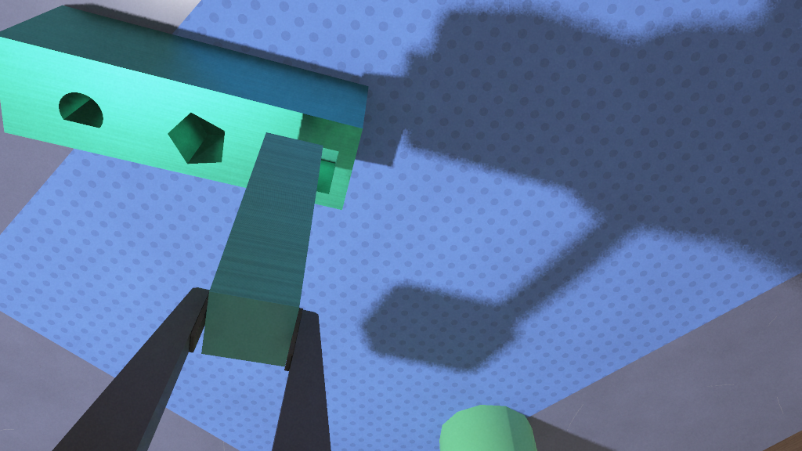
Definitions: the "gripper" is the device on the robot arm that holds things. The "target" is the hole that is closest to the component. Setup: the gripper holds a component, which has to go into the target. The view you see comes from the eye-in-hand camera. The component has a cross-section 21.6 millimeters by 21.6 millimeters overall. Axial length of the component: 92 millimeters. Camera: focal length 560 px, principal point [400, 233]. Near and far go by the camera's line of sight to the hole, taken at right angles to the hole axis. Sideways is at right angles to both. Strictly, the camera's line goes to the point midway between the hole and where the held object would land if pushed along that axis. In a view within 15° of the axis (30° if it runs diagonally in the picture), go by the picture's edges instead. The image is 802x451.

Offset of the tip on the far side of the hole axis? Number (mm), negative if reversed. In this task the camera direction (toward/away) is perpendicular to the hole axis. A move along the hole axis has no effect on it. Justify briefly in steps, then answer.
Tip at [290, 163], hole at [309, 167]
Gap along the axis ≈ 25.0 mm
Pushed straight in, it lands at [299, 137]
Its miss has a component of 25.3 px toward the camera
Scale that way ≈ 2.07 px/mm
Offset = 25.3 / 2.07 = 12.2 mm
=> -12.2
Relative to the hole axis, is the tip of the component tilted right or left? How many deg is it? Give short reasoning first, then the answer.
Tip at [290, 163]
50 mm back along its center line: [272, 237]
If it were straight, that would be at [263, 235]
The difference has a component of 8.3 px right
At about 3.28 px/mm, that's 8.3 / 3.28 = 2.5 mm
Its back end leans asin(2.5 / 50) = 3° that way, so its tip points left
=> left, 3 degrees
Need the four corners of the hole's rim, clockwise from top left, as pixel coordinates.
[288, 139], [338, 151], [328, 194], [280, 182]
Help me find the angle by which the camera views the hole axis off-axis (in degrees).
28 degrees
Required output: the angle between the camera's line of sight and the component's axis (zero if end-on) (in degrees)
28 degrees
